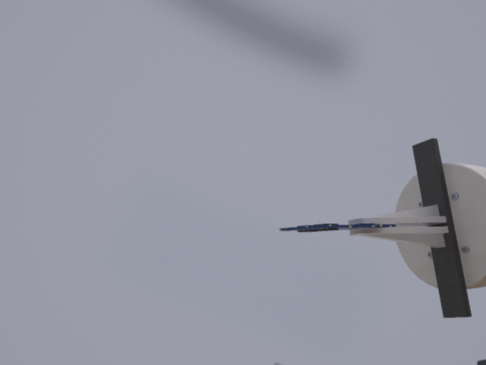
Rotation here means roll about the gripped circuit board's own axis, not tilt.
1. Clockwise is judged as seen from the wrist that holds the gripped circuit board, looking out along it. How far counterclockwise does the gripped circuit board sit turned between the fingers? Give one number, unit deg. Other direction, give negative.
7
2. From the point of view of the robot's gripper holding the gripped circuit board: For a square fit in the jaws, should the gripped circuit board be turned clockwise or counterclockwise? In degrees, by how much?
7 degrees clockwise
